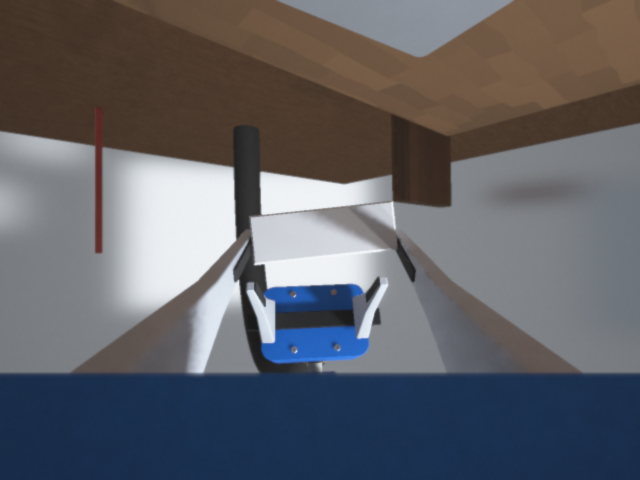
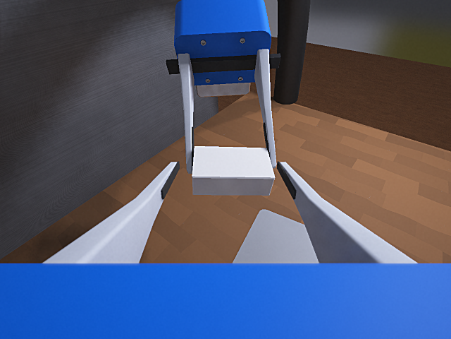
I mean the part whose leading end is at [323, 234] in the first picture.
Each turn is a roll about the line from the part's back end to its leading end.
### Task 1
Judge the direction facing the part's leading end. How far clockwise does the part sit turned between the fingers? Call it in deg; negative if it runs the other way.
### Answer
6
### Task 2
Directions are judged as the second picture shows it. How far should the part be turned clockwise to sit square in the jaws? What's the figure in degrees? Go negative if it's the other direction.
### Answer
-6
